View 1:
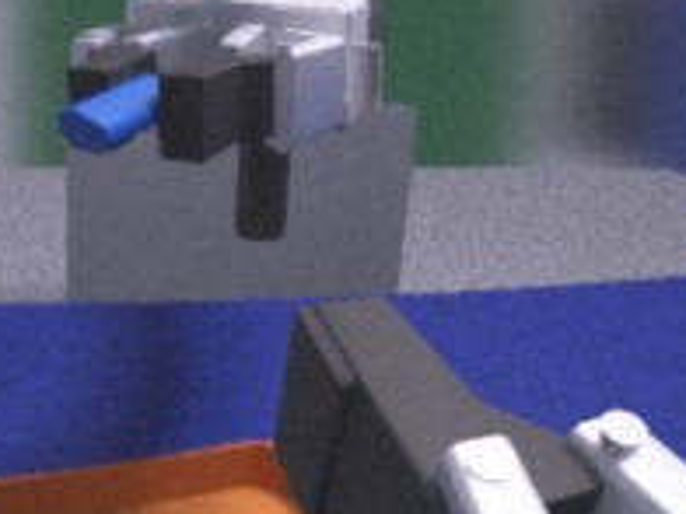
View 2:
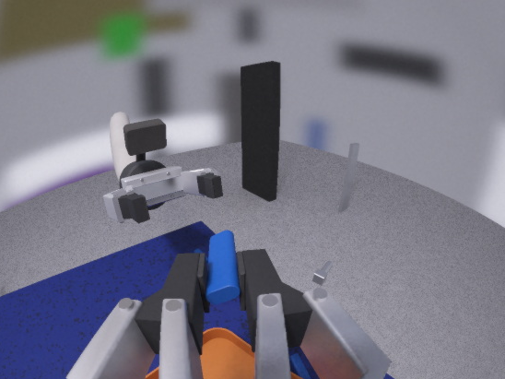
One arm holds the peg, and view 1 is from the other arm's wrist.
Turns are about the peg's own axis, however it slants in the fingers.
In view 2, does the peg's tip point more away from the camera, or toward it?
Away

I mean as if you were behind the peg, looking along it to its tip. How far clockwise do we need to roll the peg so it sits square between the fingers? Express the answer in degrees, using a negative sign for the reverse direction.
+24

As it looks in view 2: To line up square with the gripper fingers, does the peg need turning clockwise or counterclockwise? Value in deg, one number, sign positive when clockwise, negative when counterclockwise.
+24

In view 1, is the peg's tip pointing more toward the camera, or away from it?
Toward

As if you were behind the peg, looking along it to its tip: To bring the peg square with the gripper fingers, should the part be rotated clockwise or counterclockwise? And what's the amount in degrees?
Clockwise, 24 degrees
